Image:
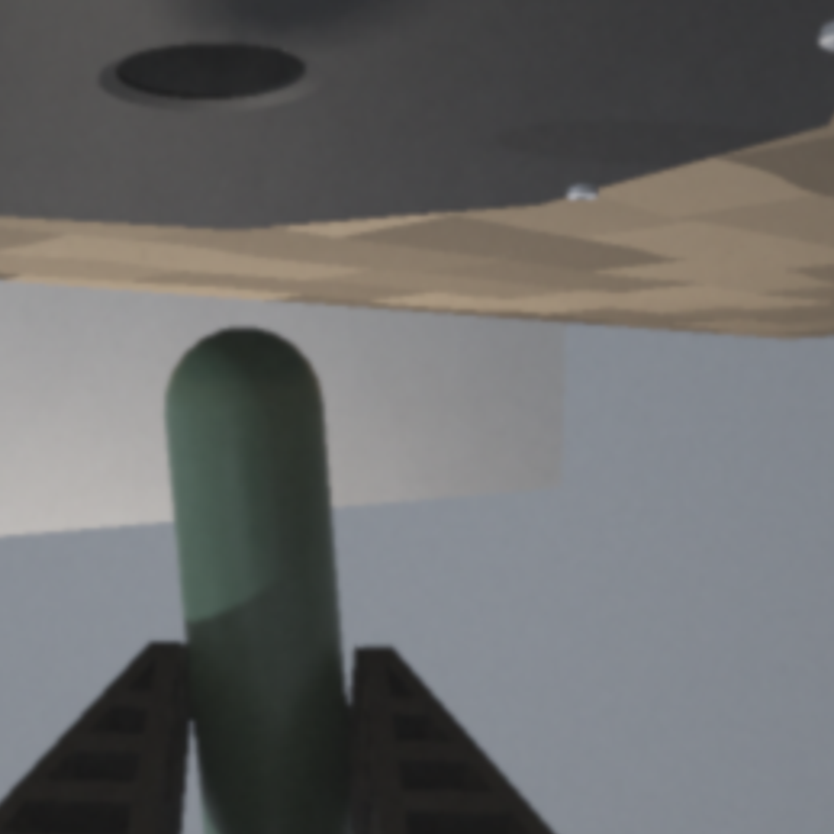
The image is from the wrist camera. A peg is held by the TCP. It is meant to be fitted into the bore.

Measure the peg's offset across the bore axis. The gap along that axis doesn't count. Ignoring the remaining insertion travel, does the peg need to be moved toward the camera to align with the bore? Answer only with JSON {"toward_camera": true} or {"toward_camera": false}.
{"toward_camera": true}

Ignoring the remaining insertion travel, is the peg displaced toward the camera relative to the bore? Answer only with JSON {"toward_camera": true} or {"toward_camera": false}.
{"toward_camera": false}

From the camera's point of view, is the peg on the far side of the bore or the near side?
The far side

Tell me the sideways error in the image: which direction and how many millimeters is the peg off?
Right, 2.6 mm

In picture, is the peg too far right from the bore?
Yes

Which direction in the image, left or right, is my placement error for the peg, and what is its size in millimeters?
Right, 2.6 mm

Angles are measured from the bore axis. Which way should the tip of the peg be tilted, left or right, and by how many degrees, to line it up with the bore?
Right, 4 degrees

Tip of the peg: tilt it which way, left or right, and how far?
4° to the right
